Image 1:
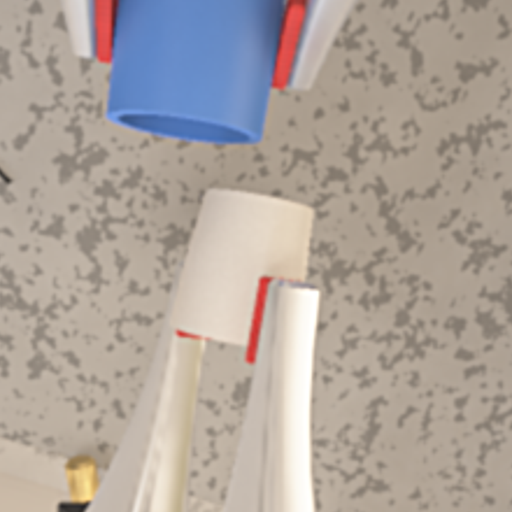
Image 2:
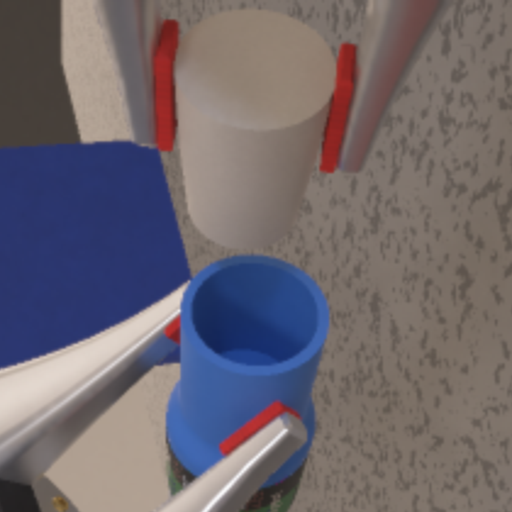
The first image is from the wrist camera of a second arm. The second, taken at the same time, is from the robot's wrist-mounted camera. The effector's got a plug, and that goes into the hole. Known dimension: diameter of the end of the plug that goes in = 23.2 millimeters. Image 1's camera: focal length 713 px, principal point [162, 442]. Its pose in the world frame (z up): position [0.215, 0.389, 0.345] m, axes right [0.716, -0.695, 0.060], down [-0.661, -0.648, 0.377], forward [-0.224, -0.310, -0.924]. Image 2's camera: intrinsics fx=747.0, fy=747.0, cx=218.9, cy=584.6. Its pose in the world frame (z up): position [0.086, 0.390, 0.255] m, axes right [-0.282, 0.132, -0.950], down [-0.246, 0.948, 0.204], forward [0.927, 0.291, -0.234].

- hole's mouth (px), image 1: [184, 129]
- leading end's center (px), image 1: [259, 200]
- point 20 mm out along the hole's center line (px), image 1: [167, 243]
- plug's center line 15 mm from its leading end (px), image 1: [242, 281]
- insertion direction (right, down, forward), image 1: [0.14, -0.95, -0.27]
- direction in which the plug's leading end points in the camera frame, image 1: [0.19, -0.95, -0.25]
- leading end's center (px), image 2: [243, 204]
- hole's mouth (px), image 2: [255, 312]
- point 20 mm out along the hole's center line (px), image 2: [266, 227]
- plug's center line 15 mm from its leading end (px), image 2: [249, 131]
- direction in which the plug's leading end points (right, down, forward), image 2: [-0.04, 0.31, 0.95]
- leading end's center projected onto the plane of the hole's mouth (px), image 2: [239, 246]
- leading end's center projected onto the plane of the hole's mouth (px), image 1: [269, 144]
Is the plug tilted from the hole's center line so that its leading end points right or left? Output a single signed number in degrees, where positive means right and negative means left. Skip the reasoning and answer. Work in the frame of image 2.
0.0
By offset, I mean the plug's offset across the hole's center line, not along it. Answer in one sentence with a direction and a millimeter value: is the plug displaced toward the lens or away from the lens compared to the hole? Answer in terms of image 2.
It is displaced 15.6 mm away from the lens.
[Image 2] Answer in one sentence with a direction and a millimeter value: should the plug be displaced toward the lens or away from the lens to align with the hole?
It should be displaced 15.6 mm toward the lens.
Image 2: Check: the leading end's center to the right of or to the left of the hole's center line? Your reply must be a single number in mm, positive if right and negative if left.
-4.4
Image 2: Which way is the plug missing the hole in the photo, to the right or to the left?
It's missing it to the left.
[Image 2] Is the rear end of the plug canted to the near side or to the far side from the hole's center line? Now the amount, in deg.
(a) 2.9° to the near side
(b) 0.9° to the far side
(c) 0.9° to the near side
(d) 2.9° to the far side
a
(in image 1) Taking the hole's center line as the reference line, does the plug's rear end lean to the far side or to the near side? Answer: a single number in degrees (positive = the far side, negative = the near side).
-1.4
